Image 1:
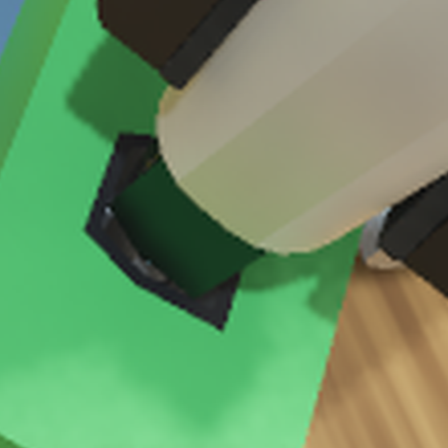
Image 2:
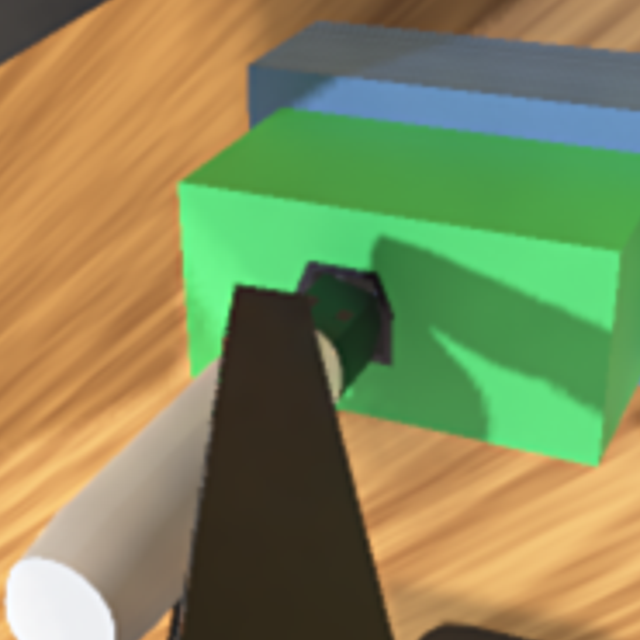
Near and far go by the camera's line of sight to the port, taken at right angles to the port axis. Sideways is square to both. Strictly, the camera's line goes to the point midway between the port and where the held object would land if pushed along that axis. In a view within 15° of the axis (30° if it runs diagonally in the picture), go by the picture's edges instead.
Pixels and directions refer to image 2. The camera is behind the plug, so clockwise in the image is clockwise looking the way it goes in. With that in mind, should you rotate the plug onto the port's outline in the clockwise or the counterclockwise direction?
Rotate it in the counterclockwise direction.
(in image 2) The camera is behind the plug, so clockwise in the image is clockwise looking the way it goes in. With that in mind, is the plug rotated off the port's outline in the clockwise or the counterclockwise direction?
It's rotated off in the clockwise direction.
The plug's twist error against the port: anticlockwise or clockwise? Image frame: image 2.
The twist error is clockwise.
